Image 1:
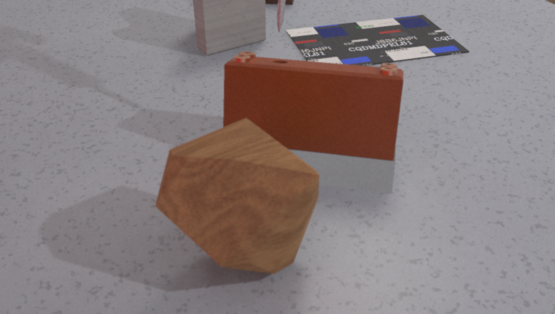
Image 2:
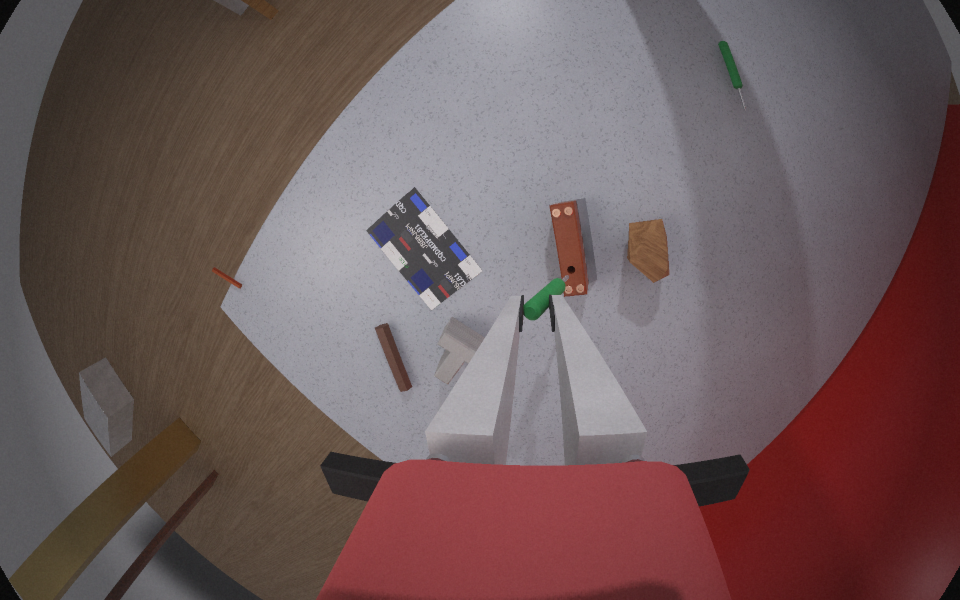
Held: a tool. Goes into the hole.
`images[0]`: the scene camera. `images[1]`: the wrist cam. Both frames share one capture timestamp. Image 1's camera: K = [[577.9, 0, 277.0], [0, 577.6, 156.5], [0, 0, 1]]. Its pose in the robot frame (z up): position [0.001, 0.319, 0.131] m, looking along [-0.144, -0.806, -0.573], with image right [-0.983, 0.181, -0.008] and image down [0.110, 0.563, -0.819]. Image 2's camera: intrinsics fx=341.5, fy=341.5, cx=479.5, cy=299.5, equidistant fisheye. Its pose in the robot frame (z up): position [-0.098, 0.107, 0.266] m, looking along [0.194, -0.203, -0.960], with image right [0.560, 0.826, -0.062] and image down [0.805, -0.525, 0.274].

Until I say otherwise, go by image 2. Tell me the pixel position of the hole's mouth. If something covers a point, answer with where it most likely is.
(571, 269)

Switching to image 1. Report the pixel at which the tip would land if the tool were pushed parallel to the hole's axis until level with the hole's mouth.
(277, 61)

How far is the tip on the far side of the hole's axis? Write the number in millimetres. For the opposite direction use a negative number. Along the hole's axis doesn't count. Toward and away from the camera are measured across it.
+1

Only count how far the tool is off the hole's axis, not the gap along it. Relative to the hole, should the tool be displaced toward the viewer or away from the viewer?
Toward the viewer

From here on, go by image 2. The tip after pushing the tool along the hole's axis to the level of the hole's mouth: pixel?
(570, 271)

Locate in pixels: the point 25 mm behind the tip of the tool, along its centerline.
(557, 286)

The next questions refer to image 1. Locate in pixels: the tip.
(278, 31)

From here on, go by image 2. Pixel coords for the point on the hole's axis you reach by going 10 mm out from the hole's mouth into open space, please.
(570, 273)

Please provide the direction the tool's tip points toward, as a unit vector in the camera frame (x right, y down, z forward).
[0.49, -0.31, 0.81]

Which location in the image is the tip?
(568, 275)

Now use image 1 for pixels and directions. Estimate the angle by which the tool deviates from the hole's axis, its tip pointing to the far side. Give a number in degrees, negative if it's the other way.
-11

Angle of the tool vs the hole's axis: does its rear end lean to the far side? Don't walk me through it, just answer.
Yes

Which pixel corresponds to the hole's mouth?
(280, 61)

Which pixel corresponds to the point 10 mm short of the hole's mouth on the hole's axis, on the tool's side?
(281, 35)

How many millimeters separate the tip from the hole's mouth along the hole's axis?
11 mm

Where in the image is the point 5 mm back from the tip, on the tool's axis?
(280, 18)

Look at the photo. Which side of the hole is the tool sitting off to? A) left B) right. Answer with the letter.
A

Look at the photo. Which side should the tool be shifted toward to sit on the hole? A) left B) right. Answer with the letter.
B
